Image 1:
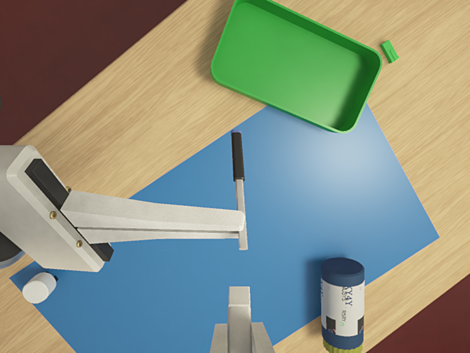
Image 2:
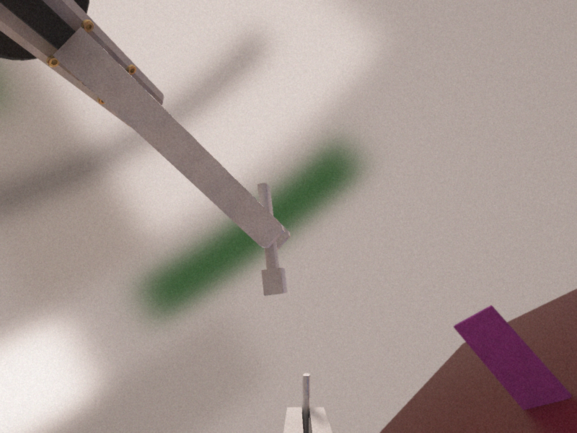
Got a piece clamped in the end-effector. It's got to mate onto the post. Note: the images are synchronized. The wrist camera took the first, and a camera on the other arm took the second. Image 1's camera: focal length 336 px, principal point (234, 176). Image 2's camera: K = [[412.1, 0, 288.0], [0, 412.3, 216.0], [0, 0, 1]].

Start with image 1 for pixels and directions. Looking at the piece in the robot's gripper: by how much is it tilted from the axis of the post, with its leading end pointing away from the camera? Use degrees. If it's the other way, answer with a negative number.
8.4

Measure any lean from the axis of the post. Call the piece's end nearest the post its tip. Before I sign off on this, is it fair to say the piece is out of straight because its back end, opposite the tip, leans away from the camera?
No

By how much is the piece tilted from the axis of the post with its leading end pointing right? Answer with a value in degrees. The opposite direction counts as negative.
1.8

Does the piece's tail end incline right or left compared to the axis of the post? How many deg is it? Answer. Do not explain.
left, 1.8 degrees

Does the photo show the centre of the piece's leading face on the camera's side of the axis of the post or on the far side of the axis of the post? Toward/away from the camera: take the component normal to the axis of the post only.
camera's side

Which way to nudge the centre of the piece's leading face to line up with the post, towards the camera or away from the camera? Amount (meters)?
away, 0.0118 m

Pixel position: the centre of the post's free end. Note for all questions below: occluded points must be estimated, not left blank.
(243, 248)

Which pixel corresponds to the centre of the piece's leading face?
(239, 290)

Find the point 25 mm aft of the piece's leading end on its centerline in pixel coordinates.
(239, 342)

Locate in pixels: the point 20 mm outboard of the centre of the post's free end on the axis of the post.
(245, 282)

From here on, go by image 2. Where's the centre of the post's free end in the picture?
(306, 374)

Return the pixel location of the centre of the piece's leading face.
(276, 294)

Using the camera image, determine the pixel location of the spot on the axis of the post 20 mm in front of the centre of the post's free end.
(307, 319)

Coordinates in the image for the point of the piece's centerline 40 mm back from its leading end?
(264, 190)

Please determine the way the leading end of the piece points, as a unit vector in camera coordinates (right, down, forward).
[0.12, 0.98, -0.16]

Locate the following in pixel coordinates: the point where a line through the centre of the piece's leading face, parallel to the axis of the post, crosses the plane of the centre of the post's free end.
(273, 375)

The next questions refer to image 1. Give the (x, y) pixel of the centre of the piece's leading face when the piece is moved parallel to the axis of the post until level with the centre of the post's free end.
(236, 238)

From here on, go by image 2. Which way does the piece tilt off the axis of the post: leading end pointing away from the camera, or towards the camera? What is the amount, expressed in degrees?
away, 1.0 degrees

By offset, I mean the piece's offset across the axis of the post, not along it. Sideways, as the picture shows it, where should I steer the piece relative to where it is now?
Further right

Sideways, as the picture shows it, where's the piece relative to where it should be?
Too far left
